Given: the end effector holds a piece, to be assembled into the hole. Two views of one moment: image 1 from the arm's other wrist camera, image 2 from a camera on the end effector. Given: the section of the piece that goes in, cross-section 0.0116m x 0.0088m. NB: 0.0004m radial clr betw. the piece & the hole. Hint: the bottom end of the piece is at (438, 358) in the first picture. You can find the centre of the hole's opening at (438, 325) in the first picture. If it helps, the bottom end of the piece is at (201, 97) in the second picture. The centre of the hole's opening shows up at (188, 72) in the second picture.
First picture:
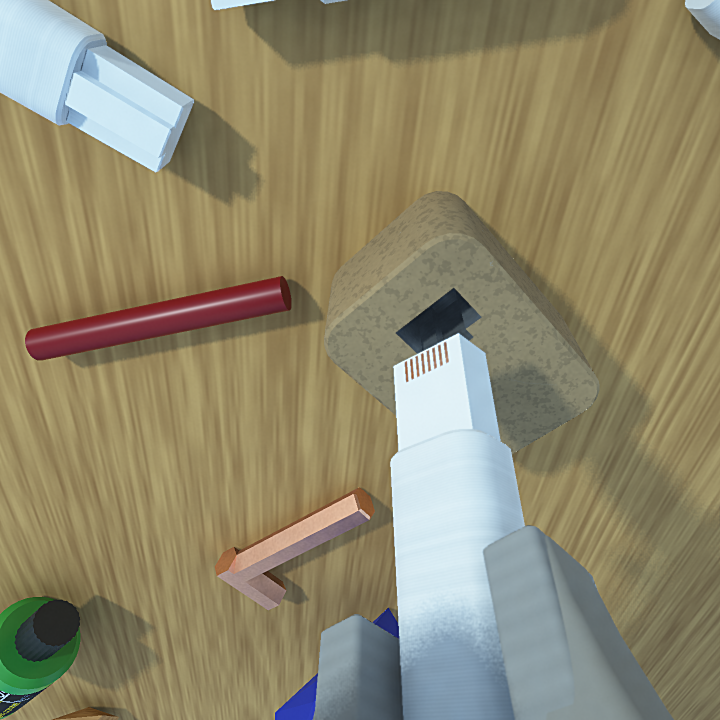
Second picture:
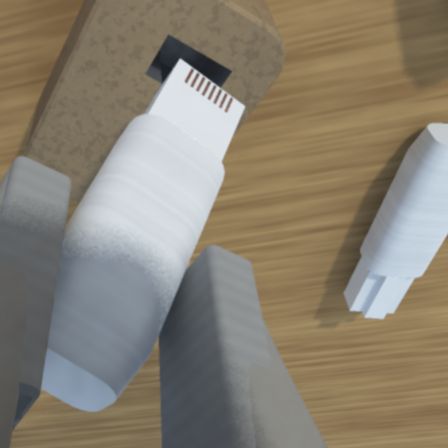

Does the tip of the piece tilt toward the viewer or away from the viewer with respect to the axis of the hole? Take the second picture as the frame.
Toward
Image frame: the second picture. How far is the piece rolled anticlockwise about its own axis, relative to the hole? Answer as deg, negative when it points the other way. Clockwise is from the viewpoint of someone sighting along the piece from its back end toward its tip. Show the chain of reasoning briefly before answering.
Across its tip, its midline runs from (169, 74) to (232, 120)
Matched to the hole, that would run from (169, 74) to (232, 119)
So it's rolled about 0°
=> 0
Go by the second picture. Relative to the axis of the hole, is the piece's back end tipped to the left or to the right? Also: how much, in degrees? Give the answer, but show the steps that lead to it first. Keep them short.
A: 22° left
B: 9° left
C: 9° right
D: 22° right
Tip at (201, 97)
30 mm back along its center line: (128, 239)
If it were straight, that would be at (221, 222)
The difference has a component of 95.6 px to the left
At about 8.68 px/mm, that's 95.6 / 8.68 = 11.0 mm
Its back end leans asin(11.0 / 30) = 22° that way, so its tip points to the right
=> A
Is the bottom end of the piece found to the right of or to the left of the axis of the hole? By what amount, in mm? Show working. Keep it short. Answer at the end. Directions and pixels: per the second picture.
Tip at (201, 97), hole at (188, 72)
Gap along the axis ≈ 12.0 mm
Pushed straight in, it lands at (195, 63)
Its miss has a component of 8.5 px to the right
Scale that way ≈ 6.22 px/mm
Offset = 8.5 / 6.22 = 1.4 mm
=> 1.4 mm right
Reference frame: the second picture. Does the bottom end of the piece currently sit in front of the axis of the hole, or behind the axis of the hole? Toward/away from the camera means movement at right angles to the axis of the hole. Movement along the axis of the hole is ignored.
In front
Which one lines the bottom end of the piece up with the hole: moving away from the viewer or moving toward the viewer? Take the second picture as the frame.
Away
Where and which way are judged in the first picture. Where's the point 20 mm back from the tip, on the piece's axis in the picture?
(453, 490)
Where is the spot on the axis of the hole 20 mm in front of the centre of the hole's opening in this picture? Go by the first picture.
(452, 400)
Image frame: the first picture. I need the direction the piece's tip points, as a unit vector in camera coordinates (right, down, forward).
[-0.02, -0.83, 0.56]
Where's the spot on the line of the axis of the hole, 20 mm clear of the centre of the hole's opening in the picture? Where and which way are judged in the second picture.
(196, 134)
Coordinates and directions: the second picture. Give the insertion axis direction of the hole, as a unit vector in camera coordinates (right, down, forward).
[0.03, -0.71, 0.70]
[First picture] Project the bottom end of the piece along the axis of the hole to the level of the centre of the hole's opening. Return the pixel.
(431, 317)
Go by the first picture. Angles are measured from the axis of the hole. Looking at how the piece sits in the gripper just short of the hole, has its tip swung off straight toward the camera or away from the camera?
Its tip has swung 22° toward the camera.
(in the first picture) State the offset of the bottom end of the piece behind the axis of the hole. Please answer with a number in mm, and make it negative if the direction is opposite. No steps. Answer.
-1.7
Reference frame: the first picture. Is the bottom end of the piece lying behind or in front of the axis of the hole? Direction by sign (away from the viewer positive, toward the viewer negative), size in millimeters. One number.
-1.7
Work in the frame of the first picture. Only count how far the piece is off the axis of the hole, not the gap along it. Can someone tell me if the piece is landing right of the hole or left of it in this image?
It's landing left of it.
